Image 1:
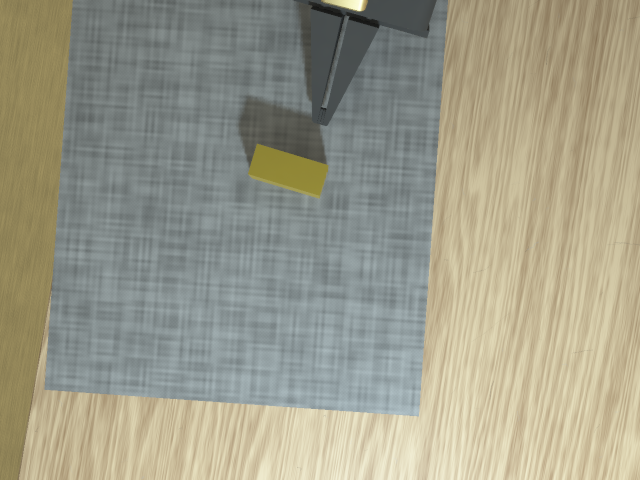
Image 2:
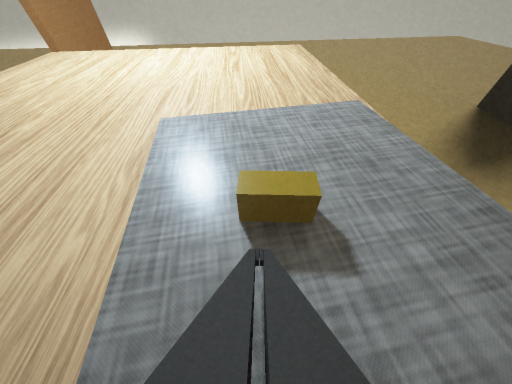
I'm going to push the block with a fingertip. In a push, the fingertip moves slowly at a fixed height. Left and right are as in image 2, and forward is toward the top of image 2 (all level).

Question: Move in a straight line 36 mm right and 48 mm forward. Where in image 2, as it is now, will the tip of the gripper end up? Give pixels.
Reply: [301, 197]

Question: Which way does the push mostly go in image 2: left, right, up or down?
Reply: up

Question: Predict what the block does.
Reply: It slides, and turns counterclockwise by about 25° (seen from above).
